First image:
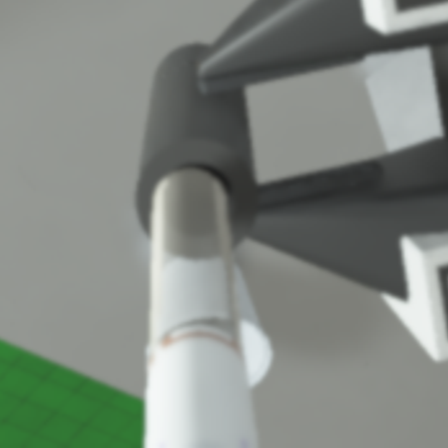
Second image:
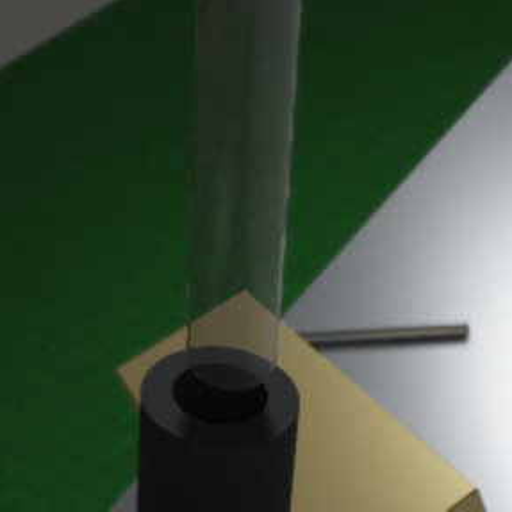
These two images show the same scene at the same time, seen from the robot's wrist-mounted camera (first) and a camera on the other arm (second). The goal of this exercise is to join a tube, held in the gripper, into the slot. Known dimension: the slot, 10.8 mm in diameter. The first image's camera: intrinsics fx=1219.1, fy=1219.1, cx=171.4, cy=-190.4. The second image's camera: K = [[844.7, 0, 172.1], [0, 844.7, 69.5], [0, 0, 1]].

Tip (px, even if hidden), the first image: (189, 201)
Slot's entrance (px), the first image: (196, 200)
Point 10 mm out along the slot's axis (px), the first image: (196, 227)
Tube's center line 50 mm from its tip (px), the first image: (199, 390)
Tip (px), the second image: (230, 364)
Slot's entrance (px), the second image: (219, 392)
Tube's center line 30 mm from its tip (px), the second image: (243, 111)
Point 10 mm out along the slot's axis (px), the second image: (224, 312)
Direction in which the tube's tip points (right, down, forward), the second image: [-0.02, 0.96, 0.29]
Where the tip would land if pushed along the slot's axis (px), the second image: (229, 387)
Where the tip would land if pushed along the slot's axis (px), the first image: (189, 193)

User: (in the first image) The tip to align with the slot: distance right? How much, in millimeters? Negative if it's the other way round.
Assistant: 1

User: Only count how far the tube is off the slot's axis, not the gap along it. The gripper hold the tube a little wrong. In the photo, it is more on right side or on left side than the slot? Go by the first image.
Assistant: Left side

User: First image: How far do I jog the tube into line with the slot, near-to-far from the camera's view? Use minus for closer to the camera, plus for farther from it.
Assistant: +1 mm

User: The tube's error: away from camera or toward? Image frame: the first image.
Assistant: Toward the camera.

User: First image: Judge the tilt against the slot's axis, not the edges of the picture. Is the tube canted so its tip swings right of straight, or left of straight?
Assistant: Left
